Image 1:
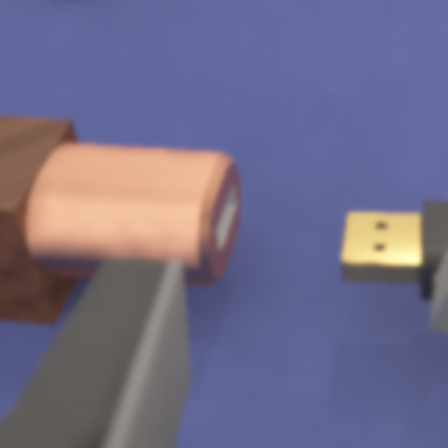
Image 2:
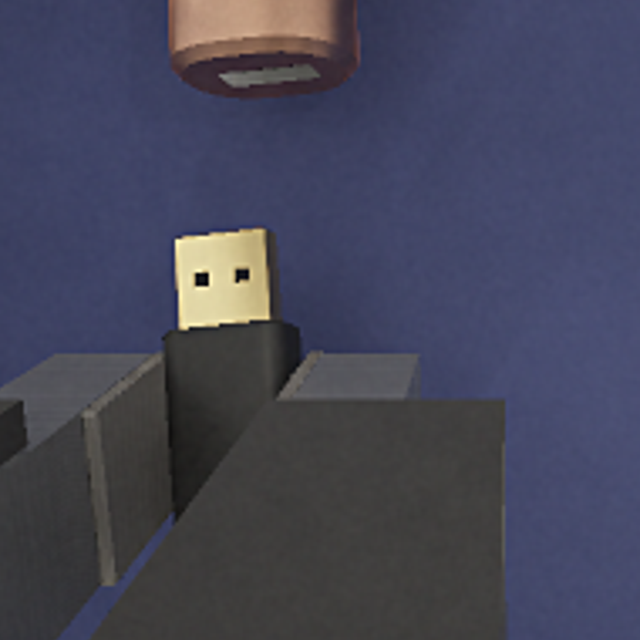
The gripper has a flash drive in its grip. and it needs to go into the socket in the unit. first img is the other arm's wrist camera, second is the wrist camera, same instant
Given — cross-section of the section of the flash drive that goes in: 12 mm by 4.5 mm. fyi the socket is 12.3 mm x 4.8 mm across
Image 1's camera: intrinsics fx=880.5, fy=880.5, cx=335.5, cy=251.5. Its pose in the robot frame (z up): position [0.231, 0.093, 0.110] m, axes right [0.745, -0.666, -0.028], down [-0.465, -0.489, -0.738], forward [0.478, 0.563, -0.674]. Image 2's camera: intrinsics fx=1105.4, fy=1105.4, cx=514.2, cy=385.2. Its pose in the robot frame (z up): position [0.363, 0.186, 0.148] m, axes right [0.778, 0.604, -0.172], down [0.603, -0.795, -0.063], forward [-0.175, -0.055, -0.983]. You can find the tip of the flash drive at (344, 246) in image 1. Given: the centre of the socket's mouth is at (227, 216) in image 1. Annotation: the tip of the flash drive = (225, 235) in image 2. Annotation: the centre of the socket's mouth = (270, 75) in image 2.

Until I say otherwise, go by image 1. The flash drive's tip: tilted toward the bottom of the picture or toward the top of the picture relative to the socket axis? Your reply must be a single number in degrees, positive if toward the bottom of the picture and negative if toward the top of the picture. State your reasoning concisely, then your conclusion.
Tip at (344, 246)
10 mm back along its center line: (408, 248)
If it were straight, that would be at (407, 250)
The difference has a component of 2.0 px toward the top of the picture
At about 6.4 px/mm, that's 2.0 / 6.4 = 0.3 mm
Its tail end leans asin(0.3 / 10) = 2° that way, so its tip points toward the bottom of the picture
Final answer: 2
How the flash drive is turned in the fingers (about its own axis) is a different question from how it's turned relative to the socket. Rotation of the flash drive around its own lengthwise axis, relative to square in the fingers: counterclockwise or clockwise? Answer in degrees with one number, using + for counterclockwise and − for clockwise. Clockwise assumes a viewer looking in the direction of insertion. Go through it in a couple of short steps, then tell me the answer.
Across its tip, its midline runs from (344, 235) to (344, 256)
Square in the fingers, that would run from (344, 233) to (344, 258)
So it's rolled about 9° counterclockwise
Final answer: 9
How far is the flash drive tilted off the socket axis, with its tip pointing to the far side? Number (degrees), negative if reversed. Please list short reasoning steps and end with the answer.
If it were straight, the flash drive would be seen about 84° from end-on
It's seen about 86° from end-on
Its tail end leans 86 - 84 = 2° to the far side, so its tip points to the near side
Final answer: -2
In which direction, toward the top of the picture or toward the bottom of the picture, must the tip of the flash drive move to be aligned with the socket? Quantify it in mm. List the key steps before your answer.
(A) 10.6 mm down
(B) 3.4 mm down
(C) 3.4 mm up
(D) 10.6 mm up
Tip at (344, 246), socket at (227, 216)
Gap along the axis ≈ 20.5 mm
Pushed straight in, it lands at (217, 237)
Its miss has a component of 20.7 px toward the bottom of the picture
Scale that way ≈ 6.13 px/mm
Offset = 20.7 / 6.13 = 3.4 mm
Final answer: C
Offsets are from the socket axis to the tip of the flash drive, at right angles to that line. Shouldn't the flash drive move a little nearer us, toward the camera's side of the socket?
No
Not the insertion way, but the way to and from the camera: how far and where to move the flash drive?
5.3 mm farther from the camera
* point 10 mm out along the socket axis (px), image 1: (286, 220)
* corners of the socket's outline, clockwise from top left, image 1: (233, 182), (236, 204), (220, 252), (216, 230)
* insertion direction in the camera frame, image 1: [-0.99, -0.07, 0.12]
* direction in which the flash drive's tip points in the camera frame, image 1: [-1.00, -0.04, 0.09]
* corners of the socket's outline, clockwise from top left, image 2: (216, 74), (309, 64), (322, 77), (232, 86)
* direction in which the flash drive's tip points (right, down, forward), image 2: [-0.09, -0.99, 0.08]
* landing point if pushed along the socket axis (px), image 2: (221, 78)
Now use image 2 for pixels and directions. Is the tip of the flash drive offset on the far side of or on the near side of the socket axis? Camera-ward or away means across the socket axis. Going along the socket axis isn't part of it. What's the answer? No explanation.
far side
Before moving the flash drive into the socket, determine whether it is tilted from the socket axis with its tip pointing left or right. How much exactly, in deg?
2° left
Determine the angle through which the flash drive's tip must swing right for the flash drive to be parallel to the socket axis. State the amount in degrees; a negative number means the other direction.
2
